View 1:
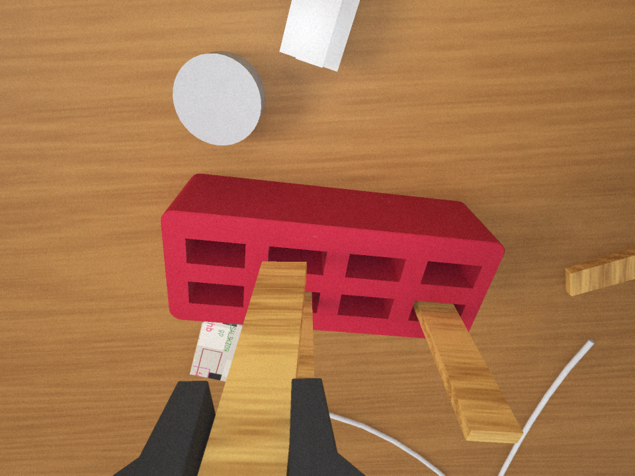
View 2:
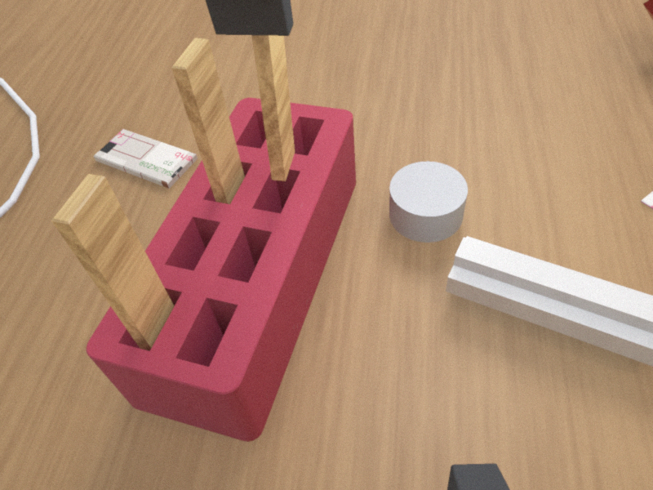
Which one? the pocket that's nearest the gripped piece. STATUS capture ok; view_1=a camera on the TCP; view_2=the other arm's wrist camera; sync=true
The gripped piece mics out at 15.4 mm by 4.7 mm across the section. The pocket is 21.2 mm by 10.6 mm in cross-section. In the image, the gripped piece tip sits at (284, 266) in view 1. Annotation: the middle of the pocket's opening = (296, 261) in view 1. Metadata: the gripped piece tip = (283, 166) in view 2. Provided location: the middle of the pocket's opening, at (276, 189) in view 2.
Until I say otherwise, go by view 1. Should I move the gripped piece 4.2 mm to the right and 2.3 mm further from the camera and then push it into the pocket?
No. Tilt the gripped piece's back end 3.3° to the right, pivoting on its leading end. Twist it 7.6° clockwise, as seen from its back end. Then make that move, and slide it straight in.
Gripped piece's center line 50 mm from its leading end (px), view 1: (261, 385)
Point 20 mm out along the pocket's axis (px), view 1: (295, 295)
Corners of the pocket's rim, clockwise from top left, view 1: (268, 246), (327, 251), (323, 275), (267, 270)
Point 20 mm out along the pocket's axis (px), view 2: (268, 146)
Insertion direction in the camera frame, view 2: [0.09, 0.62, 0.78]
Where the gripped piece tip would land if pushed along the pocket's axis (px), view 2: (286, 181)
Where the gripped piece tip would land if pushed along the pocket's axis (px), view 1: (285, 255)

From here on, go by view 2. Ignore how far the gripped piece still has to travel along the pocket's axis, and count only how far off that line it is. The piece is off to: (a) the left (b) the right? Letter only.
b

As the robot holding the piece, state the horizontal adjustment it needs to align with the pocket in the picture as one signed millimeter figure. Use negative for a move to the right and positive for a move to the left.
+3.8 mm
